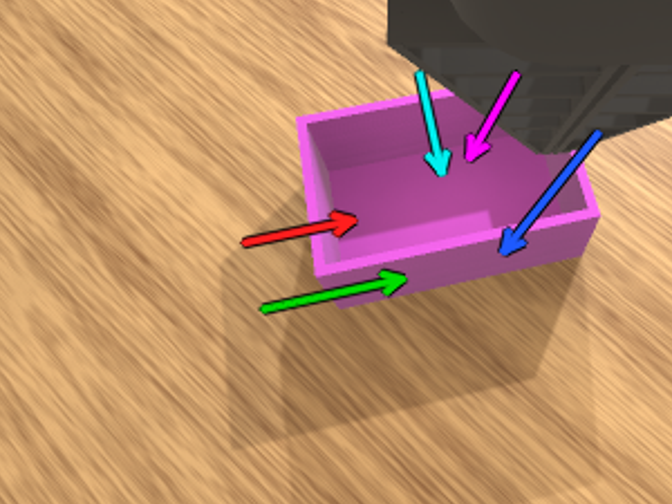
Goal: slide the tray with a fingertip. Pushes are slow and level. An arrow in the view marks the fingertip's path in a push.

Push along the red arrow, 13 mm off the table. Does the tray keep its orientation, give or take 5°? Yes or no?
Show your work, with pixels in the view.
The push goes from (245, 242) to (352, 220).
In the view, it goes mostly right.
The center of mass is at (446, 194). Projected to the push's height, it's at (446, 200).
The push's line passes through the center of mass.
Pushing right, through the center of mass, slides it with almost no turn.
Answer: Yes
